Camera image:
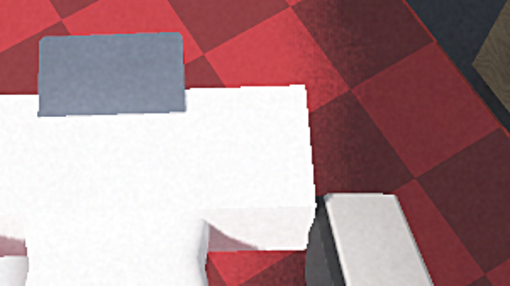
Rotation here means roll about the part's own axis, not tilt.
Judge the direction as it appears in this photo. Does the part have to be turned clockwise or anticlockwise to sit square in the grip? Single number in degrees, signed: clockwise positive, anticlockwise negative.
5

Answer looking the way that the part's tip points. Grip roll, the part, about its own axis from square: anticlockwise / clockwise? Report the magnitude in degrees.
anticlockwise, 5 deg

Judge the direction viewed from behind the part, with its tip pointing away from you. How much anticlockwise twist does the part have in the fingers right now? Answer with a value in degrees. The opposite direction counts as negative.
5

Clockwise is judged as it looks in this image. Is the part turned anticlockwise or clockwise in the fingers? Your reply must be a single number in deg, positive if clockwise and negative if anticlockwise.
-5
